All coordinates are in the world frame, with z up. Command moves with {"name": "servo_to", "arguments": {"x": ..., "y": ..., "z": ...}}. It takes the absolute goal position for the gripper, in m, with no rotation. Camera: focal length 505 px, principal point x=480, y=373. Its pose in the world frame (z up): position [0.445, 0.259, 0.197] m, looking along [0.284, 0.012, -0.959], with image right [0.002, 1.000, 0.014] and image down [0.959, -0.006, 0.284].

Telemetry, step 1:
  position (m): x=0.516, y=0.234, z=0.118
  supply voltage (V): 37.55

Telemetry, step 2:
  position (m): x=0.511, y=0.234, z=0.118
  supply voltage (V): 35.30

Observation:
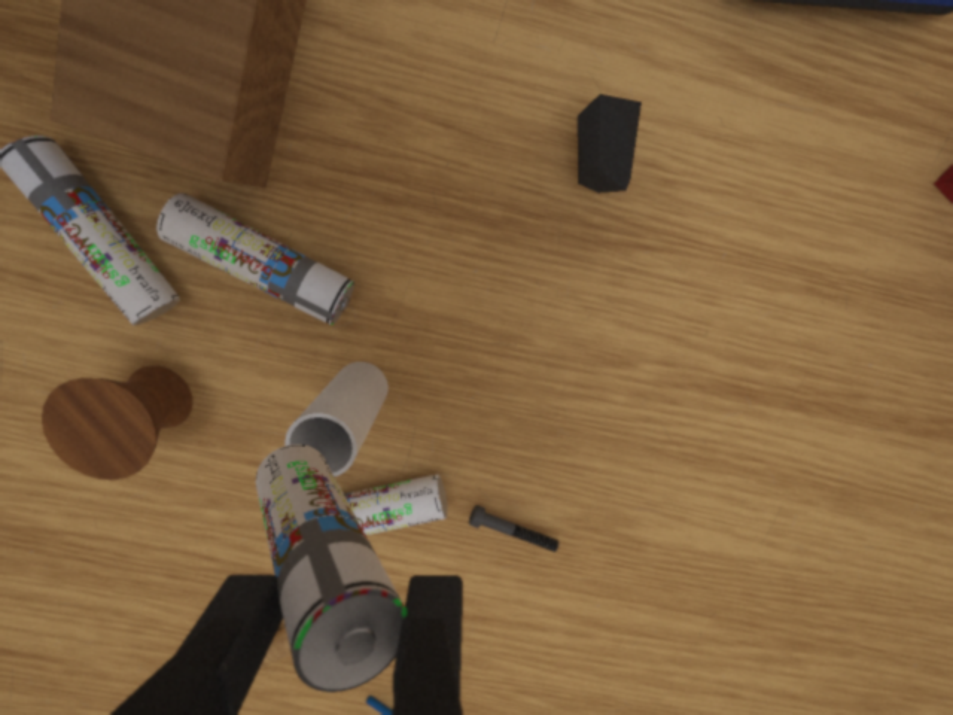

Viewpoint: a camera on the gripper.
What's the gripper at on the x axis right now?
0.511
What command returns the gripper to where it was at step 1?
{"name": "servo_to", "arguments": {"x": 0.516, "y": 0.234, "z": 0.118}}
